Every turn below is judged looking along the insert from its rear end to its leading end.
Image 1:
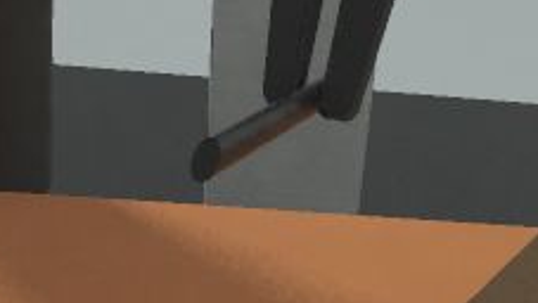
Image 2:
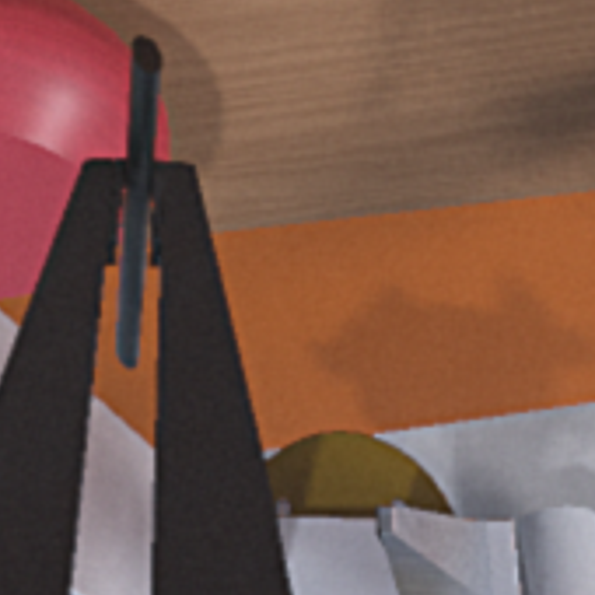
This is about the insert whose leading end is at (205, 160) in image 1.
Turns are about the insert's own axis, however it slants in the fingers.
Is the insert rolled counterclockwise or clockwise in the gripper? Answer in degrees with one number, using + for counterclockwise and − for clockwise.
+20

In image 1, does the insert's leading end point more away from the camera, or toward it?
toward
